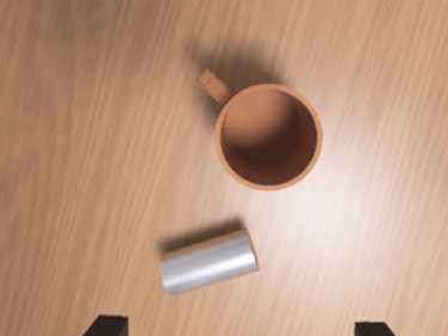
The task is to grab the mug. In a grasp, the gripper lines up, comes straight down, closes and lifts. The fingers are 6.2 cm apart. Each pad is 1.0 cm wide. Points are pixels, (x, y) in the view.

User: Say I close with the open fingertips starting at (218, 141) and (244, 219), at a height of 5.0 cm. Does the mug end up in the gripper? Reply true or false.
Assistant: false
